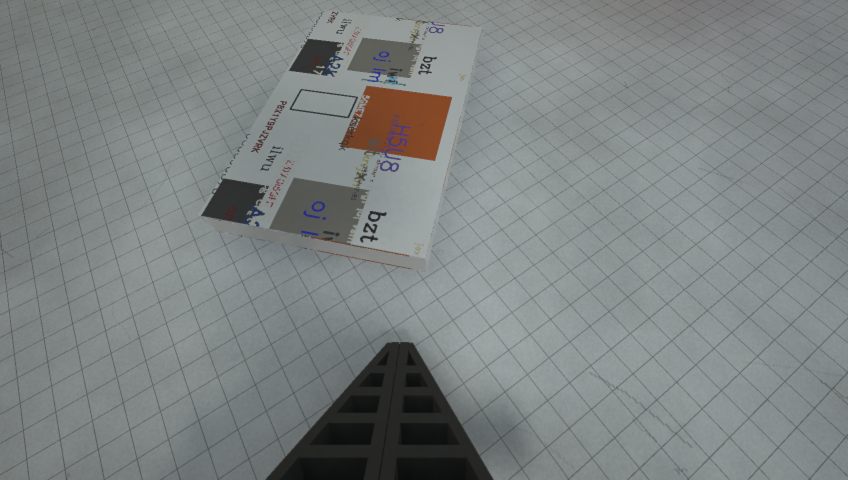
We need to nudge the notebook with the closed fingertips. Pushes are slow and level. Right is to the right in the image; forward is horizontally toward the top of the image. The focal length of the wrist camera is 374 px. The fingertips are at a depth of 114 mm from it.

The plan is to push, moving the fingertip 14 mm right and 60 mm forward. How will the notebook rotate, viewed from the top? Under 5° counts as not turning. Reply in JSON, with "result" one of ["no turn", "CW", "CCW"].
{"result": "CCW"}

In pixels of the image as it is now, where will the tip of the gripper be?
[441, 192]

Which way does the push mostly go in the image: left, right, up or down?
up

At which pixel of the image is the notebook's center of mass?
[364, 116]

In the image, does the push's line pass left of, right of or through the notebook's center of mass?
Right of it

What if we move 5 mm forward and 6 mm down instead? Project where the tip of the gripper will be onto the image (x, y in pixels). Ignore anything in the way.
[402, 339]

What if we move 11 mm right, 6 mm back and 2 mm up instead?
[437, 369]

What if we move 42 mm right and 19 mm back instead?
[547, 419]
